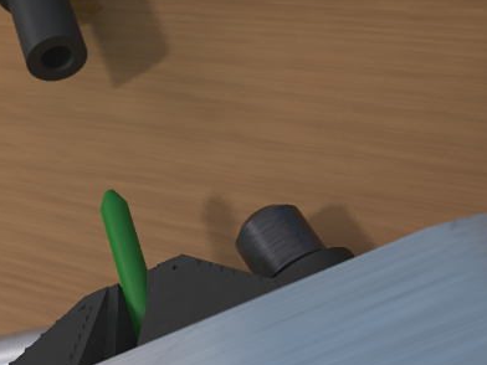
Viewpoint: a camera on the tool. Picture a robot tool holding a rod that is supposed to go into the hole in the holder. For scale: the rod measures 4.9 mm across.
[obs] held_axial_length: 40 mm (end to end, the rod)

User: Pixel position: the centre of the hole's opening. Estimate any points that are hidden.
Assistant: [57, 59]
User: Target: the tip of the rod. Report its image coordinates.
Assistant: [109, 192]
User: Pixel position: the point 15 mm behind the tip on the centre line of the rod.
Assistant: [132, 269]
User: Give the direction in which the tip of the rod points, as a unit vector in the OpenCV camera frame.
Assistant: [-0.27, -0.88, 0.40]
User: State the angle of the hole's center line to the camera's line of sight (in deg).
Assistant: 47
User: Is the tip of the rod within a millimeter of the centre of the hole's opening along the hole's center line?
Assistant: no
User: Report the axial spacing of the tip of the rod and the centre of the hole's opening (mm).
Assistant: 35
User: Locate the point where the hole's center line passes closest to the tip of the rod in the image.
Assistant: [104, 203]
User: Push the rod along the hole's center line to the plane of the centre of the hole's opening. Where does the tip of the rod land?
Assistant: [61, 46]
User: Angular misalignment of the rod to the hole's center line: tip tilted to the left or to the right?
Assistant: right
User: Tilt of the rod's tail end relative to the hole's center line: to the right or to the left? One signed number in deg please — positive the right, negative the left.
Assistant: -2
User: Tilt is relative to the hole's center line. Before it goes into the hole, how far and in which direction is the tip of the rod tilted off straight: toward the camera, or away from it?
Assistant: 5° toward the camera
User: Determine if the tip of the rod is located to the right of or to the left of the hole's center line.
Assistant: right
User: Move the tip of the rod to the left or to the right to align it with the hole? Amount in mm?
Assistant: 2 mm left
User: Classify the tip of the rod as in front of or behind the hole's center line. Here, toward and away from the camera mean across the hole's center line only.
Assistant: in front
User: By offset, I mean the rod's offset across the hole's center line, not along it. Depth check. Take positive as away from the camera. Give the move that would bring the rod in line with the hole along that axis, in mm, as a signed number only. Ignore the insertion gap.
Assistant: +3
